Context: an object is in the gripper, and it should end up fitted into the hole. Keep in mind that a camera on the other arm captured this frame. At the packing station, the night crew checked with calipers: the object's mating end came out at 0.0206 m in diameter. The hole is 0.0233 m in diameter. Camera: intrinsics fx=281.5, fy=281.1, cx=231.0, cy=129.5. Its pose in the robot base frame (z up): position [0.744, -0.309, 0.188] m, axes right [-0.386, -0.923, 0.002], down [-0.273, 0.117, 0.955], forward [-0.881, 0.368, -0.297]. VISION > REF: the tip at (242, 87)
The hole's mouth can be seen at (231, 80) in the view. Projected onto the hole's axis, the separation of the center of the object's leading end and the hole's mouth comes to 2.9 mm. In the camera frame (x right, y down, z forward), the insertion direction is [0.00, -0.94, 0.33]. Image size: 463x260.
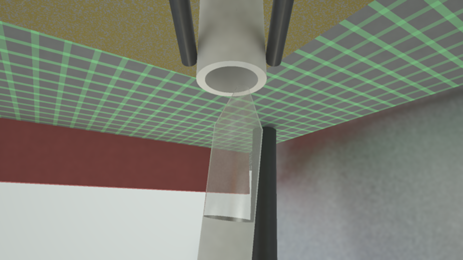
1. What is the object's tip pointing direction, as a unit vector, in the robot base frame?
[0.02, -0.13, -0.99]
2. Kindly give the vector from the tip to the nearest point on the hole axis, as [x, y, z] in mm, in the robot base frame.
[2.7, 4.2, 0.0]
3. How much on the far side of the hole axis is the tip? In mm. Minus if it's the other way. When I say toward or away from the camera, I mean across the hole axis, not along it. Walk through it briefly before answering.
Tip at (242, 87), hole at (231, 80)
Gap along the axis ≈ 2.9 mm
Pushed straight in, it lands at (242, 81)
Its miss has a component of 1.1 px away from the camera
Scale that way ≈ 1.13 px/mm
Offset = 1.1 / 1.13 = 1.0 mm
Final answer: 1.0
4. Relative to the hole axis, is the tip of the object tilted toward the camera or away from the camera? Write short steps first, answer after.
If it were straight, the object would be seen about 62° from end-on
It's seen about 68° from end-on
Its rear end leans 68 - 62 = 6° away from the camera, so its tip points toward the camera
Final answer: Toward
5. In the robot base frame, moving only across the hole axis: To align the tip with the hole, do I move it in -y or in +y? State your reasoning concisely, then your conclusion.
Move right ≈ -4.9 mm, along [-0.36, -0.93, 0.00]
Move away from the camera ≈ -1.0 mm, along [-0.93, 0.36, 0.04]
y: -4.9 × -0.93 + -1.0 × 0.36 = 4.2 mm
Final answer: +y
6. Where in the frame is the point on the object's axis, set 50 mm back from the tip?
(230, 204)
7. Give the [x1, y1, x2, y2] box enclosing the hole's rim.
[204, 66, 258, 92]
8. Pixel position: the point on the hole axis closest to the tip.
(231, 86)
